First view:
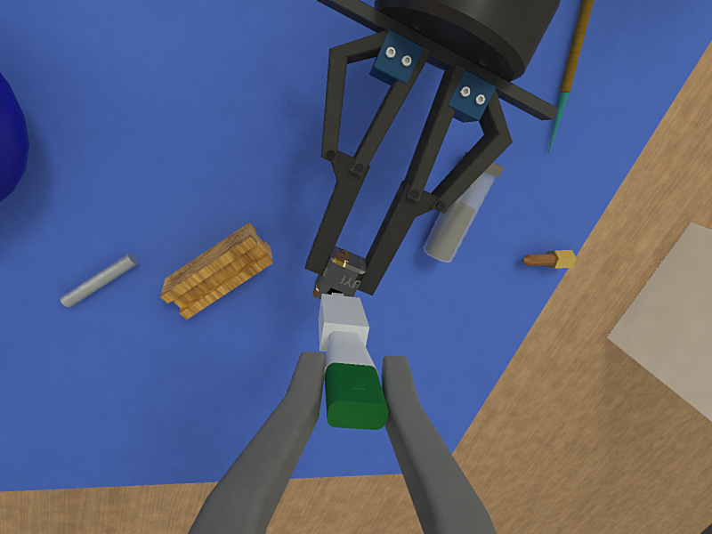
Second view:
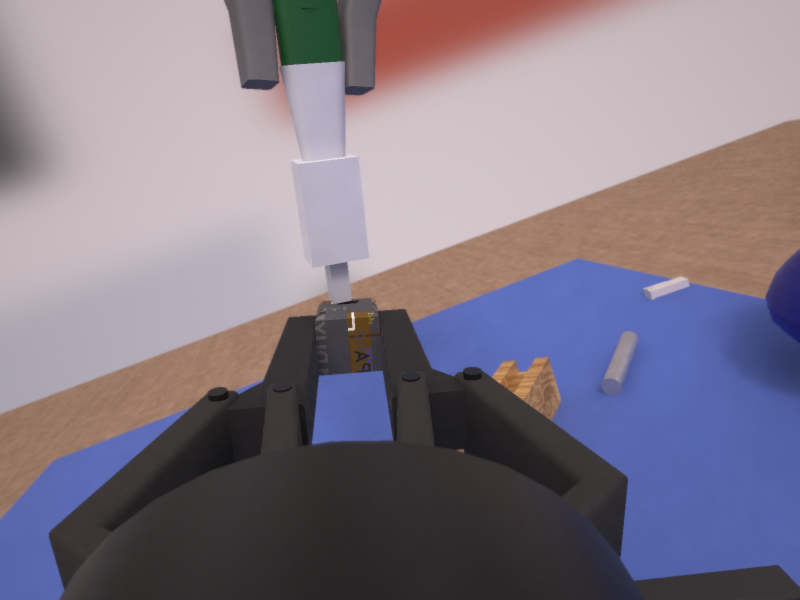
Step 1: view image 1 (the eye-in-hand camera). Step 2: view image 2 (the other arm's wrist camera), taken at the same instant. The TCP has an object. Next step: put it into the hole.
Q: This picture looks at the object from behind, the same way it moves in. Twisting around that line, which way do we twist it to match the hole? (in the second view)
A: Clockwise.
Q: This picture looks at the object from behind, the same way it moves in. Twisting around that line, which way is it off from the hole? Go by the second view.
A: Counterclockwise.
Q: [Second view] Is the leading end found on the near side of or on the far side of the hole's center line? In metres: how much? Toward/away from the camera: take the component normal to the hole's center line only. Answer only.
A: 0.0009 m to the far side
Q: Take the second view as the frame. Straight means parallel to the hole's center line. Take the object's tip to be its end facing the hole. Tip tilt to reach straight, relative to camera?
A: 8.9° toward the camera.
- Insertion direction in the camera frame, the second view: [0.05, 0.98, 0.20]
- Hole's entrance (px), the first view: [334, 293]
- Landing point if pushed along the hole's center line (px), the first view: [337, 296]
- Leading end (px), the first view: [337, 296]
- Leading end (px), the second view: [341, 300]
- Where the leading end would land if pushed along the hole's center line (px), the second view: [341, 302]
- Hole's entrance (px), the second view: [347, 302]
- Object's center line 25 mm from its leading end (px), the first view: [340, 315]
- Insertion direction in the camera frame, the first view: [-0.01, -0.41, 0.91]
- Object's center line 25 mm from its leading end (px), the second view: [333, 230]
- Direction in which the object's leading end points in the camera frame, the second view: [0.08, 0.93, 0.35]
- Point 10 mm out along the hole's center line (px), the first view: [333, 302]
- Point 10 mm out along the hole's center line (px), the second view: [344, 274]
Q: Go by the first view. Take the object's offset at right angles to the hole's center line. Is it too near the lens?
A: No
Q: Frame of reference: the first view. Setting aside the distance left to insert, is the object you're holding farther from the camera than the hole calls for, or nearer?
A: Farther
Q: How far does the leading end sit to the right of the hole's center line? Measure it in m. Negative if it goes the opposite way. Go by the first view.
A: +0.0014
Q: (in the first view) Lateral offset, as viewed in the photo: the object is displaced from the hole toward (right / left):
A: Right
